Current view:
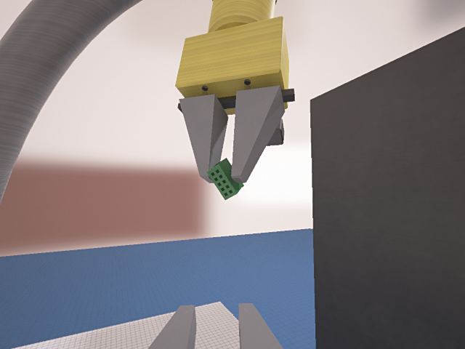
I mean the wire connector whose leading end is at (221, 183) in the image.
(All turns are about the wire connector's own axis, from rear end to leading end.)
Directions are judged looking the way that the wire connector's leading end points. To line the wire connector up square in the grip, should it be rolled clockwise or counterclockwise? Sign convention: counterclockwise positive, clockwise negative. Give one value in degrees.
28
